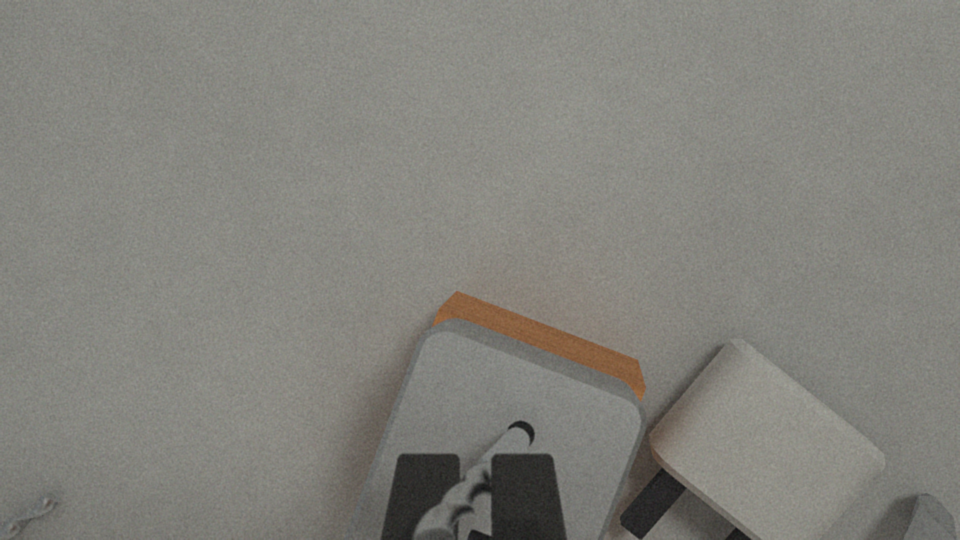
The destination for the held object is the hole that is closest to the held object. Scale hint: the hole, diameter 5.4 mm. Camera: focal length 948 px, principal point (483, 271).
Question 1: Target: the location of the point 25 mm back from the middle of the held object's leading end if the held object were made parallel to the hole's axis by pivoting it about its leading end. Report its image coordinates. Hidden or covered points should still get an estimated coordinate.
(512, 470)
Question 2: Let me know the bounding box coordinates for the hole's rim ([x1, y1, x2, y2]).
[506, 420, 534, 449]
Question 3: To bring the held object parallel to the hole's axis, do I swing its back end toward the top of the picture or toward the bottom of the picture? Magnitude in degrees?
0 degrees
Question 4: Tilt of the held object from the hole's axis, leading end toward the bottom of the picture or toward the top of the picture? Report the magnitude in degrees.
0 degrees
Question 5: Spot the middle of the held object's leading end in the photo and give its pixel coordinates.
(517, 440)
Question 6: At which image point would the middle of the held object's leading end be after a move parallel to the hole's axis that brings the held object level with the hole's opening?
(517, 434)
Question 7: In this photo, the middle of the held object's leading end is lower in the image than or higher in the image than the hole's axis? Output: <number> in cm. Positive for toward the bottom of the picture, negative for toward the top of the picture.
0.0
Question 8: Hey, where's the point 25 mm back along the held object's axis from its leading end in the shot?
(491, 469)
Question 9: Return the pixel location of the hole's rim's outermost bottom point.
(520, 449)
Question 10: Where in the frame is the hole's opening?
(520, 434)
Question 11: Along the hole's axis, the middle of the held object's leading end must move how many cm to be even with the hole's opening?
Can't tell exactly from nearly end-on: roughly 0 to 1.8 cm. A side view would help.
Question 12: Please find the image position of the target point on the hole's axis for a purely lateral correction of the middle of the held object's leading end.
(519, 440)
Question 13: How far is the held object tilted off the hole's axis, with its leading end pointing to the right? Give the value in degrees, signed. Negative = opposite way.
8
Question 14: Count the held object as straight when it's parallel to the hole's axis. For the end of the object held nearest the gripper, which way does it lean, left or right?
left
